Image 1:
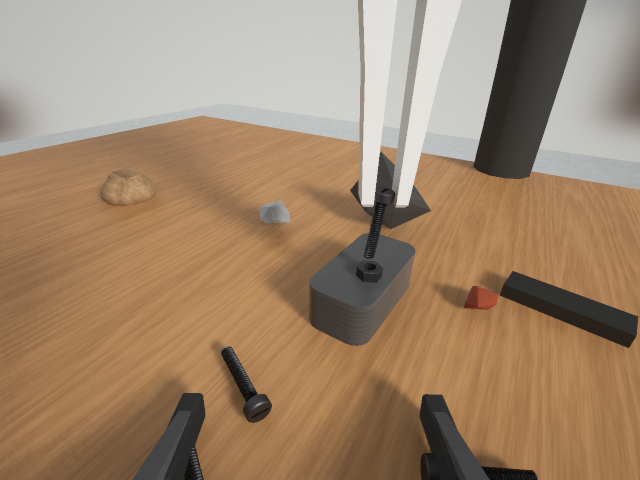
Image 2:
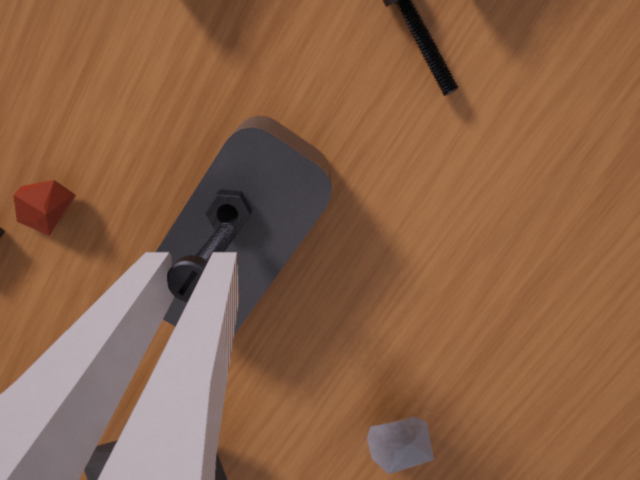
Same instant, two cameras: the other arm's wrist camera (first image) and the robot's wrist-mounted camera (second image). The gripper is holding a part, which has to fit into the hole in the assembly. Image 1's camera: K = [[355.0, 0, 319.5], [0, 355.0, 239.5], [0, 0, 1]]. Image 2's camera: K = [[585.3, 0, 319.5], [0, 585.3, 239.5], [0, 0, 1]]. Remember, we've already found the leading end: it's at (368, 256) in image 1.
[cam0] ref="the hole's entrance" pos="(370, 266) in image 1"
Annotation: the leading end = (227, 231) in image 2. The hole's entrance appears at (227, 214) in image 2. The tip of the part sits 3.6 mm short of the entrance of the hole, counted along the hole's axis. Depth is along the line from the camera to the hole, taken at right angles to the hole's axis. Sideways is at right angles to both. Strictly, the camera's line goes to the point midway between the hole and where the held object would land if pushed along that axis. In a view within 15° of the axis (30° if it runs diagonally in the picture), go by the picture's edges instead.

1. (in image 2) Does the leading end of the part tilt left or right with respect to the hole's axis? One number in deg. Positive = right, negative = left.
5
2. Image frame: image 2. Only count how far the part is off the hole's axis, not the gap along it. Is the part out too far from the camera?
Yes
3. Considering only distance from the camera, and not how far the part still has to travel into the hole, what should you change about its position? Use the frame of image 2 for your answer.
Move it closer to the camera
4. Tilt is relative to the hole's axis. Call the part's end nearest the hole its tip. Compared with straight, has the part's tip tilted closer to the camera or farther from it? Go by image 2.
Closer to the camera.
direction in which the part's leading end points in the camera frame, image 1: [-0.13, 0.87, 0.48]
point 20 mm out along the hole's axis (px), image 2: (216, 235)
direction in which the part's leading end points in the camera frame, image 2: [0.11, -0.34, 0.93]
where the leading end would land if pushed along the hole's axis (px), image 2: (229, 227)
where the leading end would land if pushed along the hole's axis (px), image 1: (368, 262)
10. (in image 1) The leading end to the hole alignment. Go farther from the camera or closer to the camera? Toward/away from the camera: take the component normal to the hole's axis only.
closer
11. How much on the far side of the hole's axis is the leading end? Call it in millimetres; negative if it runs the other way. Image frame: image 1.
4.1
